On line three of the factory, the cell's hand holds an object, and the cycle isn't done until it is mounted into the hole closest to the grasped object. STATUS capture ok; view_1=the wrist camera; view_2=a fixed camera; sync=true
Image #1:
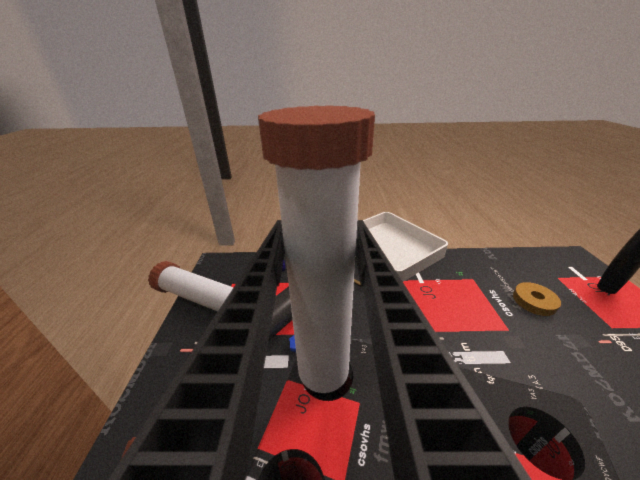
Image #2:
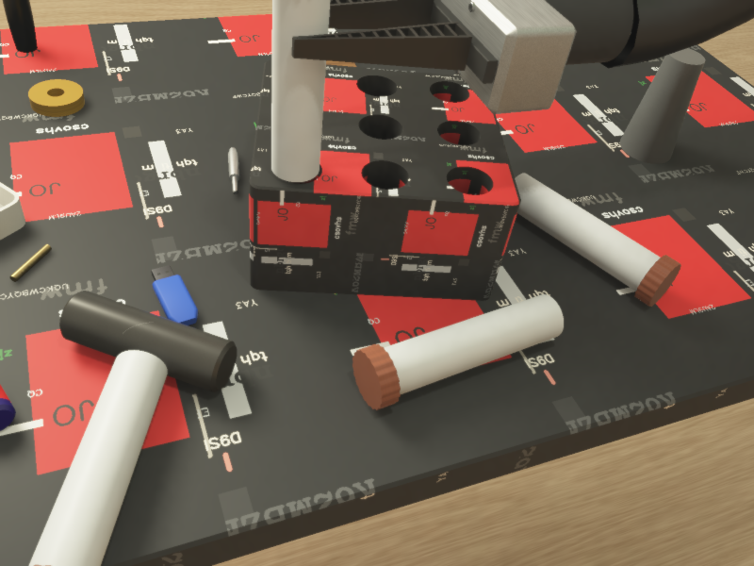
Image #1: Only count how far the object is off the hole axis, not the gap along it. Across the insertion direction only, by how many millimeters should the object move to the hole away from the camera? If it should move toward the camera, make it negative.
-2 mm
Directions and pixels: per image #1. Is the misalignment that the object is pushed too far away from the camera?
Yes
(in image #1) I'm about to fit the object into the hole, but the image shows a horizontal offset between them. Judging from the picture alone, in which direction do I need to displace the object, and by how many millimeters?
Right, 2 mm.
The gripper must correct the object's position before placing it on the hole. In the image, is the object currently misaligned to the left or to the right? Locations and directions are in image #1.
To the left
